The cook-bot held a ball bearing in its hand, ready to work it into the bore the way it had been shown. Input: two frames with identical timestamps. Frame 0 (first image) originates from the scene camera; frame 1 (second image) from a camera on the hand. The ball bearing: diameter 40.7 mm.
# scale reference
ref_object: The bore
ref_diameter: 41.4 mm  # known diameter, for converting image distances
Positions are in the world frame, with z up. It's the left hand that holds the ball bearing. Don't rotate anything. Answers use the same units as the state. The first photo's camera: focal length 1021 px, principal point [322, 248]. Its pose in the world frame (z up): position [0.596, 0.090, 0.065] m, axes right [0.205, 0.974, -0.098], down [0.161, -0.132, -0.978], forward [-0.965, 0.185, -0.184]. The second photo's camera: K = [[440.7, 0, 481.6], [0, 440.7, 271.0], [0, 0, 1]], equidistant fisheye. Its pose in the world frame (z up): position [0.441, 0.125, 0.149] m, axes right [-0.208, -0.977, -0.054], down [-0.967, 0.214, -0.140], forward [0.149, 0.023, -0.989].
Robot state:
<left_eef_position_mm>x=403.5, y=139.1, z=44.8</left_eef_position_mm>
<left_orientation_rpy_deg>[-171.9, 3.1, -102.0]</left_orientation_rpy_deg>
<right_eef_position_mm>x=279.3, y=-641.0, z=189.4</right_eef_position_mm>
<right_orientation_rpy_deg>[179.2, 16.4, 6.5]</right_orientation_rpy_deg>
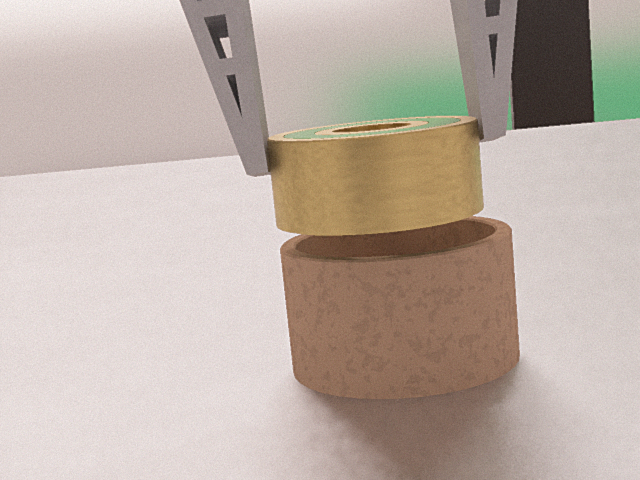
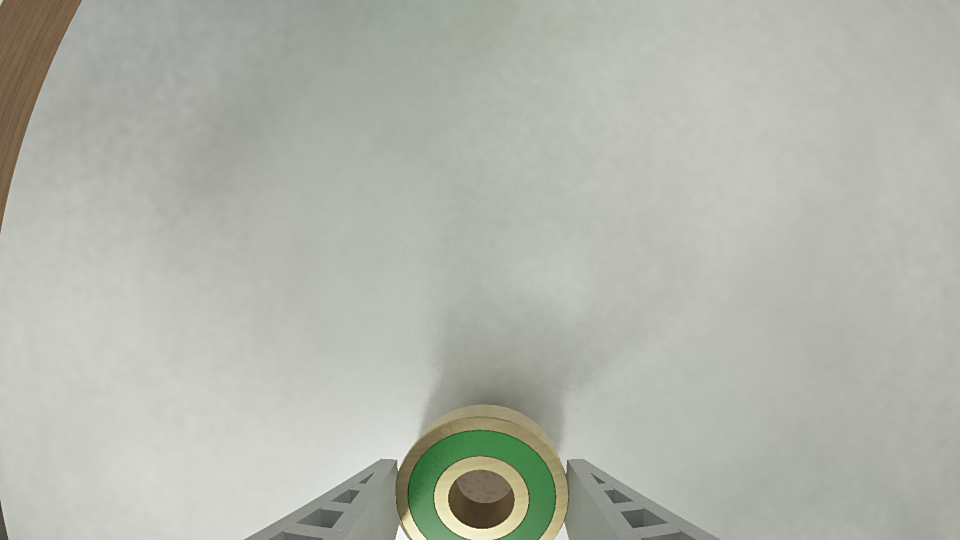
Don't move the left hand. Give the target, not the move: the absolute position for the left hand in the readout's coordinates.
x=403.5, y=139.1, z=44.8
